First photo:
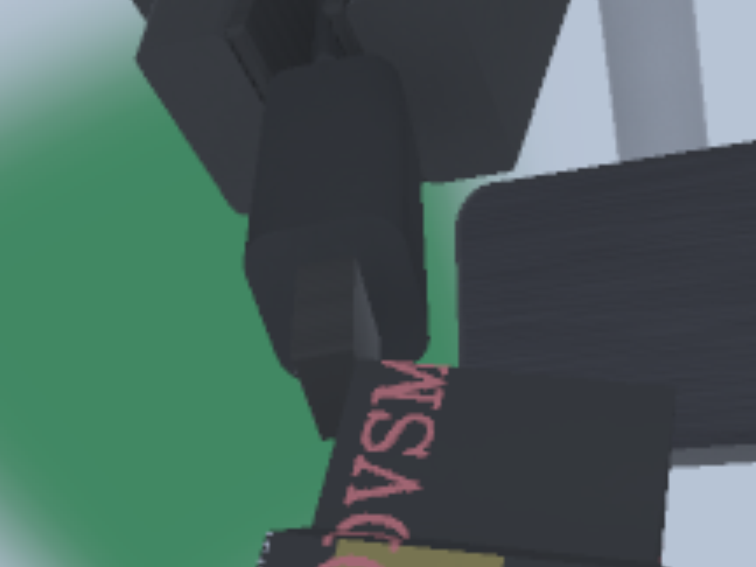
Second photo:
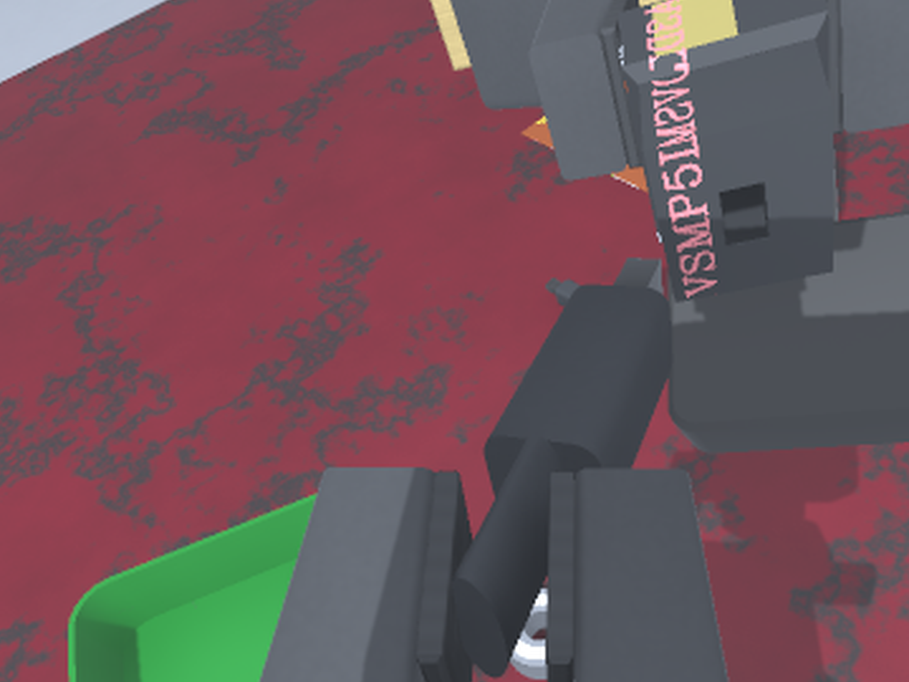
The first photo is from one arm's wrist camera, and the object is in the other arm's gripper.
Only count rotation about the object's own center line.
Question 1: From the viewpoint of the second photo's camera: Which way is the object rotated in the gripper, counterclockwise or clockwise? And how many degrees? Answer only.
7.4 degrees counterclockwise
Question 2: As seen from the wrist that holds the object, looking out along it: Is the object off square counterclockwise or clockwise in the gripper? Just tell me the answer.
Counterclockwise
